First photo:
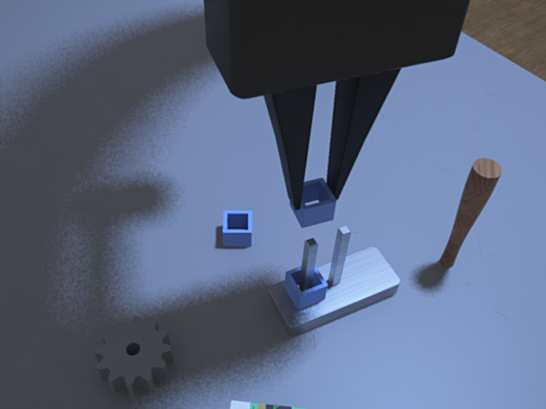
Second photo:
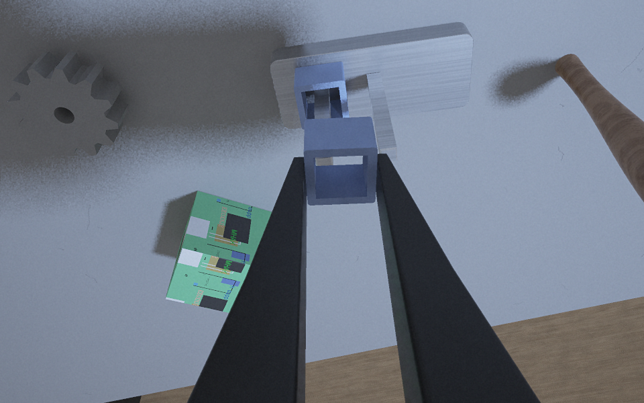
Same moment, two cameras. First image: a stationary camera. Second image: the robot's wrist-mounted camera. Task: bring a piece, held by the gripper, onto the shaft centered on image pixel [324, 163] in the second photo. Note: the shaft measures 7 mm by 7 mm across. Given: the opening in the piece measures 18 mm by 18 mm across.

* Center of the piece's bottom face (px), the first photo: (311, 212)
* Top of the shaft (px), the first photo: (311, 242)
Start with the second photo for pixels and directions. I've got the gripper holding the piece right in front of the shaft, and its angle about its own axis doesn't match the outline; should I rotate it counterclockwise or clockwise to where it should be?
Rotate it 6° counterclockwise.
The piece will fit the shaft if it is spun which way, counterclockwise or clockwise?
counterclockwise
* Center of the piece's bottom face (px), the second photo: (338, 145)
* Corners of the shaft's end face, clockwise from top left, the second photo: (316, 159), (330, 157), (332, 168), (318, 169)
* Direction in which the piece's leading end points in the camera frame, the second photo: [-0.01, -0.66, 0.75]
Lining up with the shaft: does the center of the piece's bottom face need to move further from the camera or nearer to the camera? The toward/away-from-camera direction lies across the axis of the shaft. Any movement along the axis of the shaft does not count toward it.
Further
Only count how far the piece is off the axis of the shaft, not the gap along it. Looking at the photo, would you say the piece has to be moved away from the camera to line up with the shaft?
Yes
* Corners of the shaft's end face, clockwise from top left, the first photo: (306, 240), (313, 237), (317, 243), (309, 246)
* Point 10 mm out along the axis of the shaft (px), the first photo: (312, 233)
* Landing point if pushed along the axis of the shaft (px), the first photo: (309, 222)
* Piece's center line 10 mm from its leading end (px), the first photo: (312, 202)
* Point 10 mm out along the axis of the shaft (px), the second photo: (324, 179)
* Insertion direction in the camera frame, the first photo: [-0.03, 0.66, 0.75]
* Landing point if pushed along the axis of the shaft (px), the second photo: (337, 128)
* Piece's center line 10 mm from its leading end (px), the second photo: (339, 161)
